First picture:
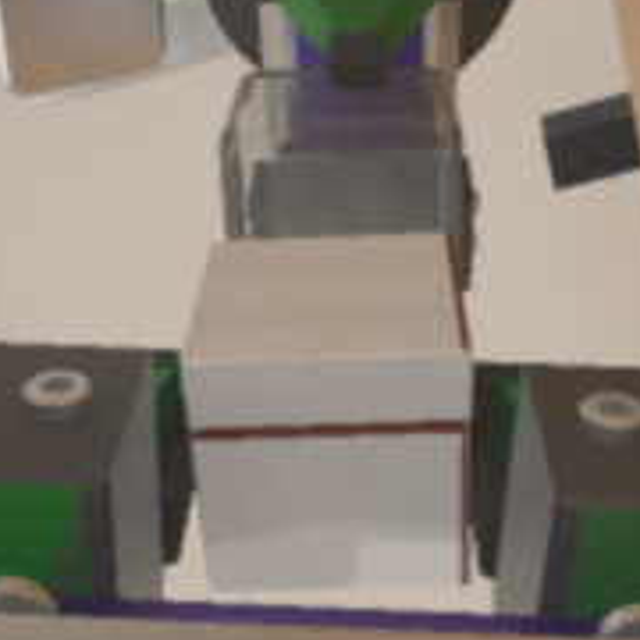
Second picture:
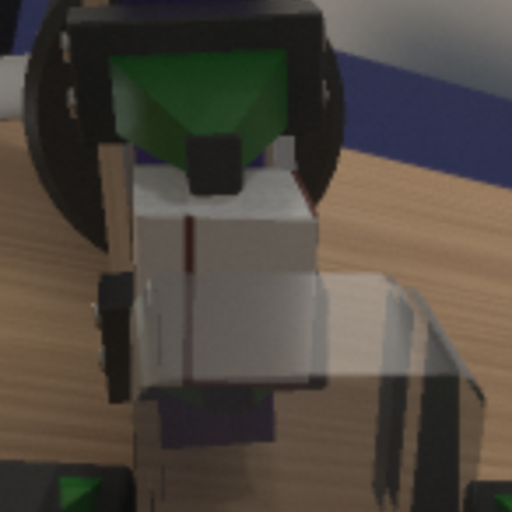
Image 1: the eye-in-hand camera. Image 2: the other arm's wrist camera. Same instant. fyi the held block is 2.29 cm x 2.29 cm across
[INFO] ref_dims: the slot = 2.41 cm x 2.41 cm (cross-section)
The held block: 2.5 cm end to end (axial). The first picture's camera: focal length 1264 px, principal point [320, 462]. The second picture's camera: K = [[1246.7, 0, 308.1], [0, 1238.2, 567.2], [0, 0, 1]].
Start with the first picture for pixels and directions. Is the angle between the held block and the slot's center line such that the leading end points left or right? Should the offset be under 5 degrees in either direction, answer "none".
none
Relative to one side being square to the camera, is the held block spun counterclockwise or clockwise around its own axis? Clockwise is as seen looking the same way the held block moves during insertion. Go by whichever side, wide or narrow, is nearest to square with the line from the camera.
counterclockwise
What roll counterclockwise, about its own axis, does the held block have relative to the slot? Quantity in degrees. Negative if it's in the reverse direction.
1
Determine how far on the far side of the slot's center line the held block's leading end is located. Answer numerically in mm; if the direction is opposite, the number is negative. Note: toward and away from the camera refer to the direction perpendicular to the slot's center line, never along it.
-3
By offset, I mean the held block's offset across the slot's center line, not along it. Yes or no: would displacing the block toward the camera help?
No
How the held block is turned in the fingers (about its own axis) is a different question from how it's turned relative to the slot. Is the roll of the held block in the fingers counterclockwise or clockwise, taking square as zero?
counterclockwise
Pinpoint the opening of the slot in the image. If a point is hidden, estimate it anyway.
[342, 260]
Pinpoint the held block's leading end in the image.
[337, 344]
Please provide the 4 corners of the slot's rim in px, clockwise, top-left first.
[235, 164], [444, 159], [441, 349], [248, 352]
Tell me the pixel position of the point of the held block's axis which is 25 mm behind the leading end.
[332, 478]
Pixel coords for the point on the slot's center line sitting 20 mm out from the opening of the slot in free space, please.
[339, 333]
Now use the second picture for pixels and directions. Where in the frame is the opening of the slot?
[270, 392]
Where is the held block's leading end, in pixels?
[226, 305]
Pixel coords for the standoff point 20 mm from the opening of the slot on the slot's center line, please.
[253, 328]
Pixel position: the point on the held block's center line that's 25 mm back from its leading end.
[213, 247]
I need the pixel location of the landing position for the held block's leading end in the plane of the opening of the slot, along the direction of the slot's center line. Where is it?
[244, 393]
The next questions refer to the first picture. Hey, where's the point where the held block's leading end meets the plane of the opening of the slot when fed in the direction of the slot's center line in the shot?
[341, 238]
